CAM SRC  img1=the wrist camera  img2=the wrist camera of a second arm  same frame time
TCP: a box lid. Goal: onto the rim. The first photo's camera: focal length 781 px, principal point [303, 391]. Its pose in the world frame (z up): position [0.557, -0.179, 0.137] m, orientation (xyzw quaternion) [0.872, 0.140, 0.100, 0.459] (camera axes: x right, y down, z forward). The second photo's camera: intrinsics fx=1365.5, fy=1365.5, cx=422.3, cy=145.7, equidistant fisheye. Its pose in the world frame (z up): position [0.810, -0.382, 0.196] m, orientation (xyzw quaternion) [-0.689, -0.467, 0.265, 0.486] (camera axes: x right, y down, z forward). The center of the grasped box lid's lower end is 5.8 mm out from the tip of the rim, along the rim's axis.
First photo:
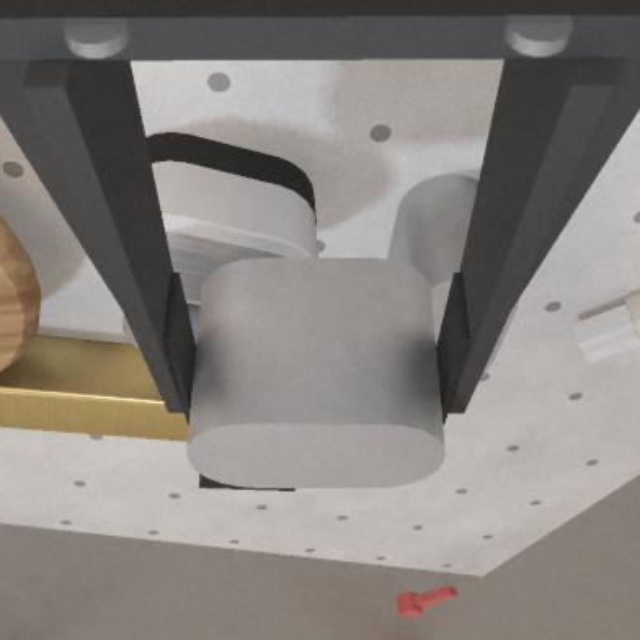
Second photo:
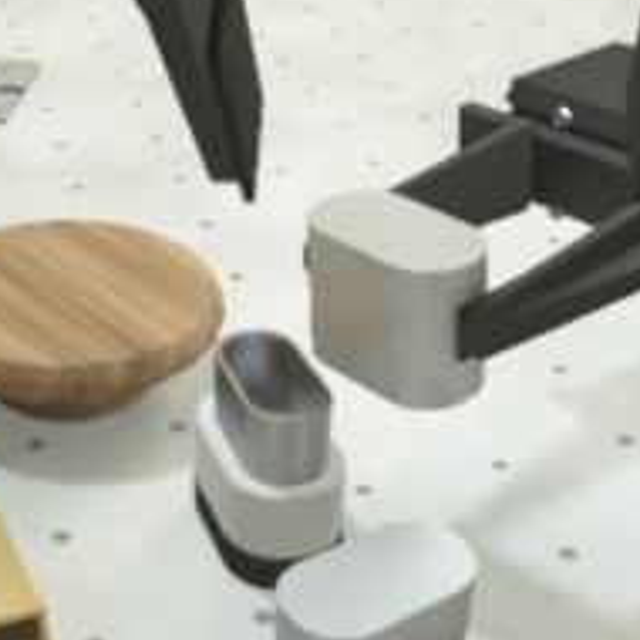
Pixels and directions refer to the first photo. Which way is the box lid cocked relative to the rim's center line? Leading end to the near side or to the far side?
near side
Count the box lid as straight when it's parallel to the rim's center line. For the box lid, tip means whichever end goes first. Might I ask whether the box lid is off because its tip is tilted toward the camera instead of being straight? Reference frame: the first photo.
Yes
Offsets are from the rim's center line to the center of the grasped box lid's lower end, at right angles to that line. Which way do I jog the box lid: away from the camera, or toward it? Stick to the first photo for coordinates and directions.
away
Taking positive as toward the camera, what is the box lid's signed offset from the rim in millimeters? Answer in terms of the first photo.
+17 mm
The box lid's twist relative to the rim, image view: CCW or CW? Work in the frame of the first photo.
CCW
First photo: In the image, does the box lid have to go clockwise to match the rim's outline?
Yes.
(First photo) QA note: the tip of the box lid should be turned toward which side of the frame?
Left
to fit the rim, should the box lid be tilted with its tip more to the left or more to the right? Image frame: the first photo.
left
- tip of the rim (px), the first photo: [215, 336]
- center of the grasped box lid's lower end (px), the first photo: [316, 299]
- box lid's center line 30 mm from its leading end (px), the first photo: [315, 453]
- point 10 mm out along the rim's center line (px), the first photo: [214, 377]
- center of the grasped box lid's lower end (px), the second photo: [396, 363]
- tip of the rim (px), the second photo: [272, 372]
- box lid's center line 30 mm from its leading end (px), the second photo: [396, 232]
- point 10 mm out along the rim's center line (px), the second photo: [273, 331]
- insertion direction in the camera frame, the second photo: [-0.09, 0.92, 0.39]
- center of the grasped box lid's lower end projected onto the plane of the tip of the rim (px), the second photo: [393, 387]
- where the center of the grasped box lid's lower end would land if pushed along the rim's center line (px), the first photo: [314, 274]
